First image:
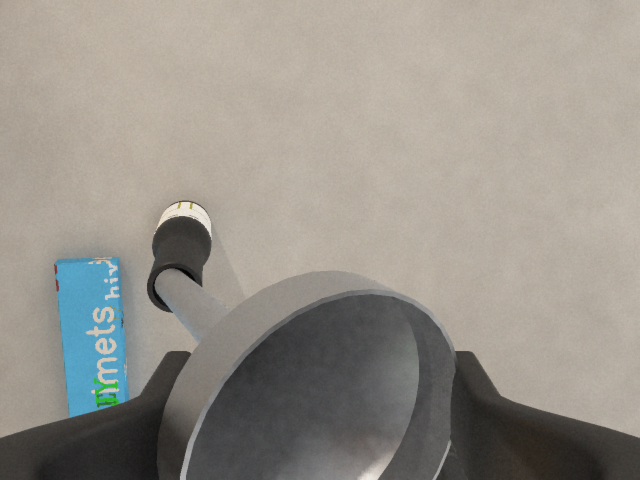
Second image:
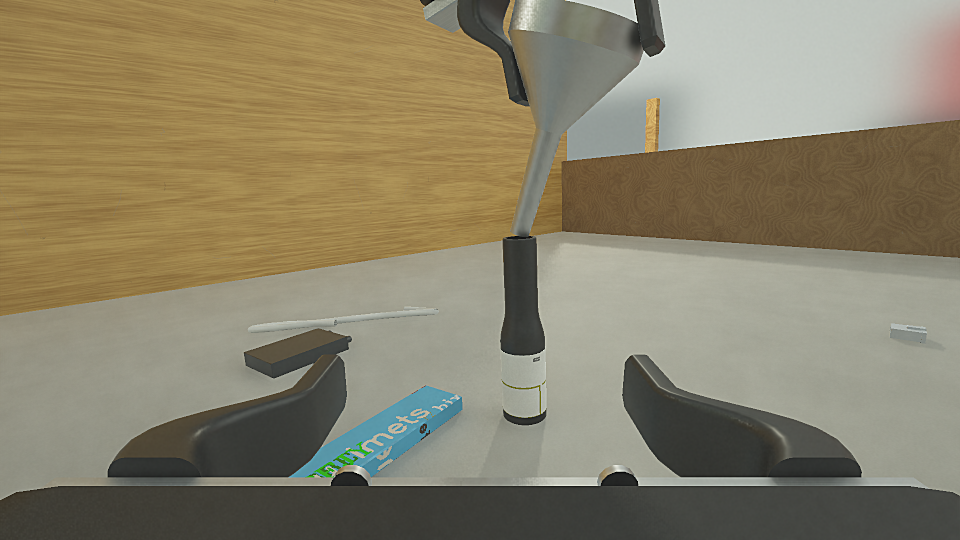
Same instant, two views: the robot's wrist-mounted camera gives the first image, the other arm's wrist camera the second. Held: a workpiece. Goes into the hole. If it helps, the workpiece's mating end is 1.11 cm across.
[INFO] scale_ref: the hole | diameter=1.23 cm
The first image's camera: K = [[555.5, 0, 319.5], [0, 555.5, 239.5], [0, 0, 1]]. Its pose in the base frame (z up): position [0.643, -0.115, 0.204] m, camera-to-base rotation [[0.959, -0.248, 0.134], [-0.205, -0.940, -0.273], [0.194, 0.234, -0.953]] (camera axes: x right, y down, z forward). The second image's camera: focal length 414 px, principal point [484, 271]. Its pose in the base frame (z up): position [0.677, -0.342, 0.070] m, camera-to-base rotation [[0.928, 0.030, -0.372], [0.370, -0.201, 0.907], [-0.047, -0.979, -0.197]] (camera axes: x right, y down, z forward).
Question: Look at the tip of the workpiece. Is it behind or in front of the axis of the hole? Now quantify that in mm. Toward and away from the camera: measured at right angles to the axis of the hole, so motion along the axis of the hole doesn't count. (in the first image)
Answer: in front, 1.6 mm
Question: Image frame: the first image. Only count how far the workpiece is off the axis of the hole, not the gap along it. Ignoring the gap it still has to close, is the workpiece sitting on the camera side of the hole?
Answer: Yes
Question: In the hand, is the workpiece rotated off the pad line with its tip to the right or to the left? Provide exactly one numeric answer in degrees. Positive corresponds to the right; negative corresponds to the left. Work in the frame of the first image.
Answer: -32
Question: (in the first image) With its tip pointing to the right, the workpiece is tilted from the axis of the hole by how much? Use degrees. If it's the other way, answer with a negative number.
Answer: -20
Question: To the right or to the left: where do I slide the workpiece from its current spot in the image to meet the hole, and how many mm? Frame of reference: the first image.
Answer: To the right, 1.4 mm
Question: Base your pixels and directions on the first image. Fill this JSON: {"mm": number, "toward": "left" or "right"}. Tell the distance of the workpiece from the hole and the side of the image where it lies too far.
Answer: {"mm": 1.4, "toward": "left"}
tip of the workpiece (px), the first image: [170, 283]
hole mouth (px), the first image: [174, 287]
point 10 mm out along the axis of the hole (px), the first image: [172, 299]
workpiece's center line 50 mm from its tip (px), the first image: [243, 353]
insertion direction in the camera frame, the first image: [-0.19, -0.23, 0.95]
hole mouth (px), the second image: [519, 237]
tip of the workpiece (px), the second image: [519, 233]
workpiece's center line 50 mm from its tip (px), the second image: [552, 120]
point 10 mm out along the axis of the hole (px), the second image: [518, 215]
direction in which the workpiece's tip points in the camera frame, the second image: [-0.23, 0.89, 0.40]
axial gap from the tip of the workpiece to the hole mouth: 1.7 mm
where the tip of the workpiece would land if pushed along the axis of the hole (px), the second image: [519, 236]
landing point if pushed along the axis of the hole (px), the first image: [170, 281]
